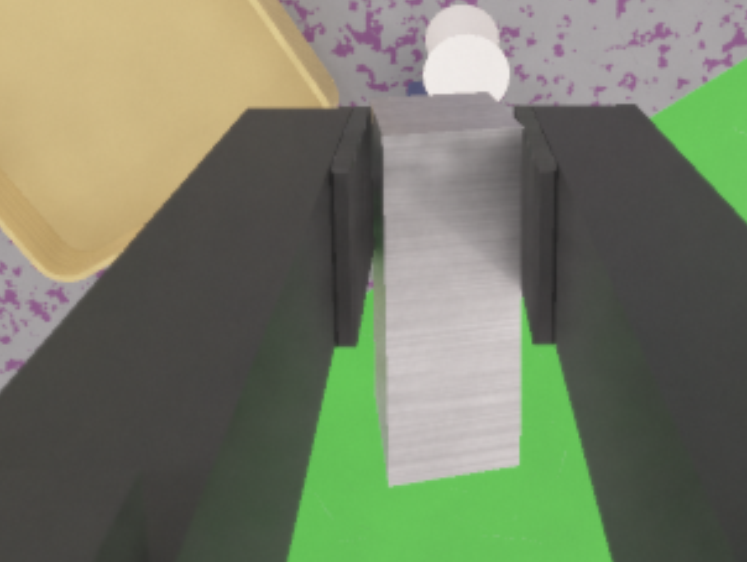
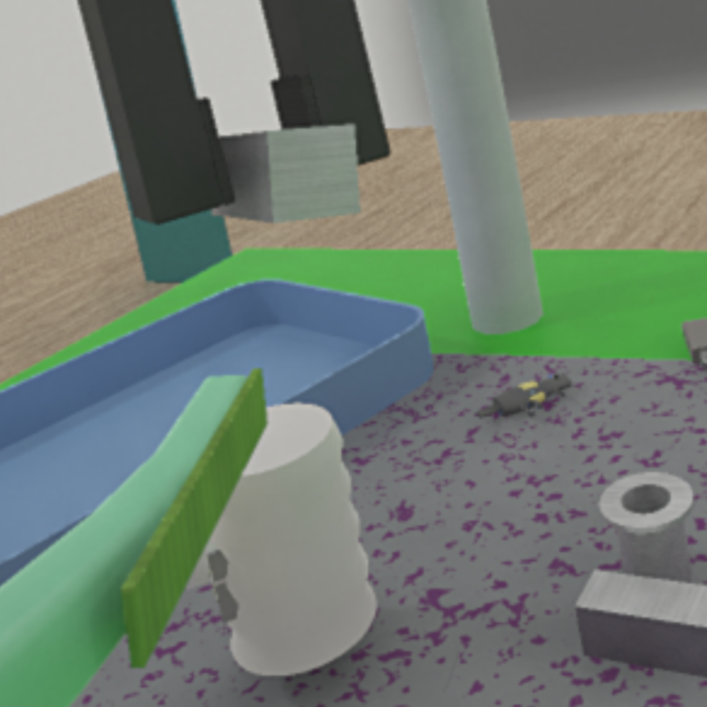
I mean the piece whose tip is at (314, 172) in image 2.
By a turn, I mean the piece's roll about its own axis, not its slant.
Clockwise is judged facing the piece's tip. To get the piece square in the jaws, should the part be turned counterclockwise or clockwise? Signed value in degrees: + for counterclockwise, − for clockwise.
10.5

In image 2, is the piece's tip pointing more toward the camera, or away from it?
Toward

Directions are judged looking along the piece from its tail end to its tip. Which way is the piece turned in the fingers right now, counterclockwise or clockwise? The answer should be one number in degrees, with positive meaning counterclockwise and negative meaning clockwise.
10.5

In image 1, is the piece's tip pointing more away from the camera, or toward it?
Away

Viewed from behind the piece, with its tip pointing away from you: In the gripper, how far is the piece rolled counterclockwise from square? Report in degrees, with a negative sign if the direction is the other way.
10.5
